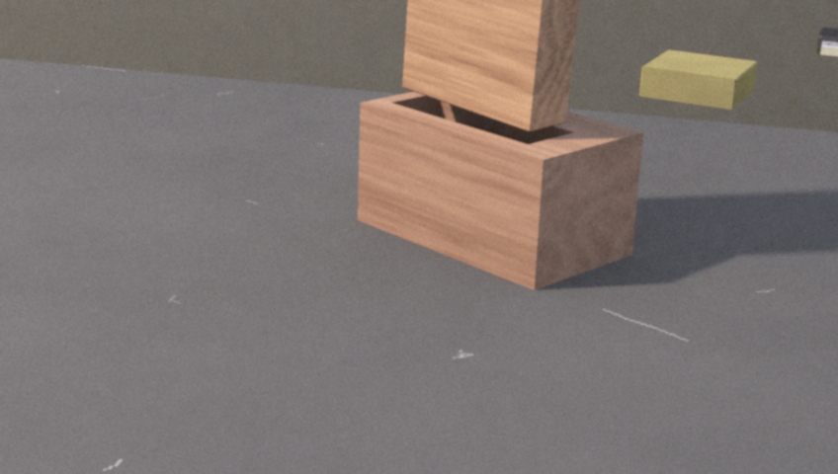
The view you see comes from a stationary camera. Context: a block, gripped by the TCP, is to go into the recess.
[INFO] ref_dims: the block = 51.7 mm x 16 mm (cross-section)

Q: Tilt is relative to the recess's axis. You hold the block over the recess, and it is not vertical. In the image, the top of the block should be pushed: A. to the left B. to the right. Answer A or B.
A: A
